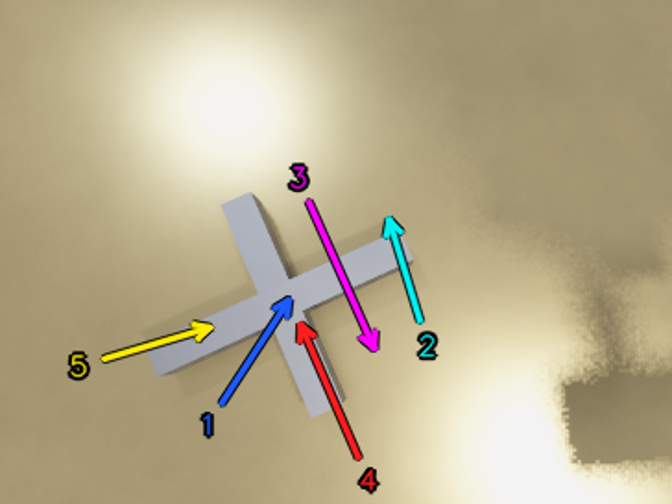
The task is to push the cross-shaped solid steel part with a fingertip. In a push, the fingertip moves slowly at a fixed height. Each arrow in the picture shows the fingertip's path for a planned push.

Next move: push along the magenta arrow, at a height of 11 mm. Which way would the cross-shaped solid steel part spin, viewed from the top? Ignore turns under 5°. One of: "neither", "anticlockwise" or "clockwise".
clockwise
